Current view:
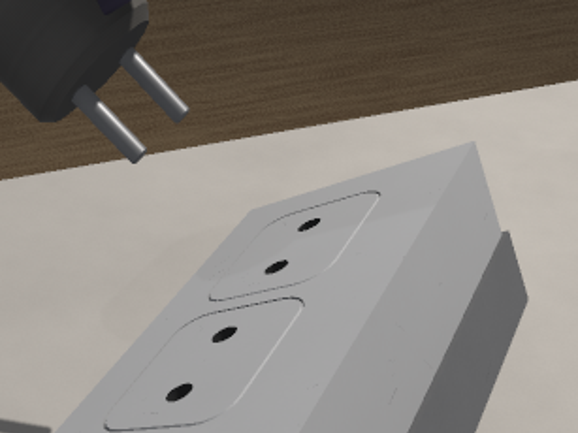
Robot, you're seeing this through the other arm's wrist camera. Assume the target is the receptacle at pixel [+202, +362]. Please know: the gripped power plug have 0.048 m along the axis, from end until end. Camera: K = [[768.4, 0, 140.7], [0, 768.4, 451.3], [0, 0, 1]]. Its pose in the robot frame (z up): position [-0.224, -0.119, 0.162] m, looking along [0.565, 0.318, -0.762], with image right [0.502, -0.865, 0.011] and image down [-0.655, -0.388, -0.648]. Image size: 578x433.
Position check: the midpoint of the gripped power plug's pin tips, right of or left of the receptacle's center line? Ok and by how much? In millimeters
13.6 mm right

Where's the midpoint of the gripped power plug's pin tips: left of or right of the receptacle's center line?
right

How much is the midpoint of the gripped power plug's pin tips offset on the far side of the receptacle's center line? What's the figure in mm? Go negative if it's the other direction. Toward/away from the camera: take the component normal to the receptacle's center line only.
42.7

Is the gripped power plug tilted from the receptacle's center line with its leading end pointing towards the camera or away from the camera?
towards

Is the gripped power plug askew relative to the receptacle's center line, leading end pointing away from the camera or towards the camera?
towards

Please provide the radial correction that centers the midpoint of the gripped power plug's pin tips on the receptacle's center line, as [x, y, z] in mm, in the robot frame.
[-41.5, -13.9, 9.3]

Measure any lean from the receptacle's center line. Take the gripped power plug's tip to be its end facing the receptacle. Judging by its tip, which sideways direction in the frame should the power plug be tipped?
Left

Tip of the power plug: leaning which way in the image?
Right

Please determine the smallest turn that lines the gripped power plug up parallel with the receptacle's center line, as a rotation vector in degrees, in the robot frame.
[21, 1, -1]

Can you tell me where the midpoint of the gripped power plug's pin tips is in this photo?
(163, 136)

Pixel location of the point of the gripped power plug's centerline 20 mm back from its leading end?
(96, 66)

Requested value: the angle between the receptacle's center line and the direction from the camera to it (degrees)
66

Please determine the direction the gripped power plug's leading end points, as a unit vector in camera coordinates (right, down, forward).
[0.71, 0.67, 0.19]

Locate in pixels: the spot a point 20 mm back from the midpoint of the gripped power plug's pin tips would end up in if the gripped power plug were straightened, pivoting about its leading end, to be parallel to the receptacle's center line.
(118, 46)

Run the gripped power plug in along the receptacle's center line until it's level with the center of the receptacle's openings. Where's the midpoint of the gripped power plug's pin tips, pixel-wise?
(227, 268)
